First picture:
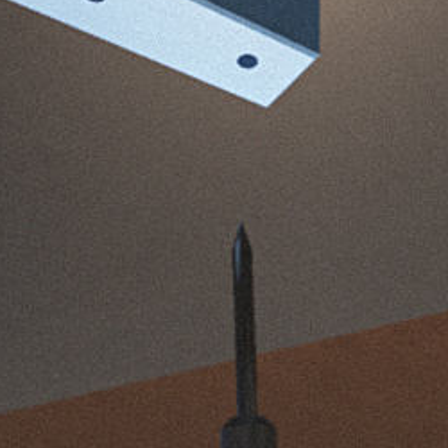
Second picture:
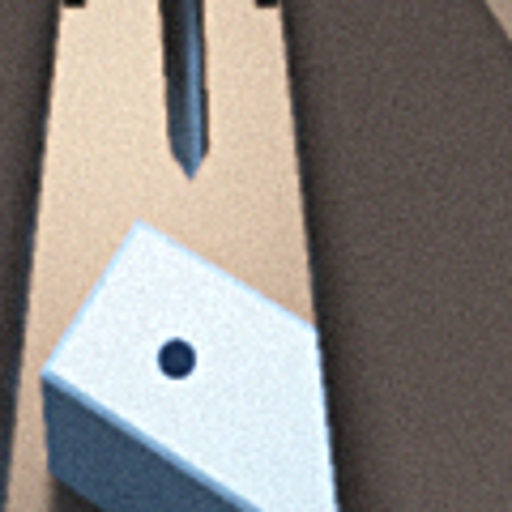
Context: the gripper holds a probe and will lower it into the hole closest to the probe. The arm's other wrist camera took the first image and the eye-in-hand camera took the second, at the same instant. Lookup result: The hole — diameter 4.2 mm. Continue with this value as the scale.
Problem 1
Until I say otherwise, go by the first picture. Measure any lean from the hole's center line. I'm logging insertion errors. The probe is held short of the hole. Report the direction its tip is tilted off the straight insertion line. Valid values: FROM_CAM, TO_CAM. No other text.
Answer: TO_CAM
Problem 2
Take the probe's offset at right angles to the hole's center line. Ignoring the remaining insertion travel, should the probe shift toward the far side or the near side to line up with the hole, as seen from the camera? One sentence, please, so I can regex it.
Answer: It should shift toward the near side.
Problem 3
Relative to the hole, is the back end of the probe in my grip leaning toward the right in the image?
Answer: Yes
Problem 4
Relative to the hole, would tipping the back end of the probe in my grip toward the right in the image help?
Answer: No
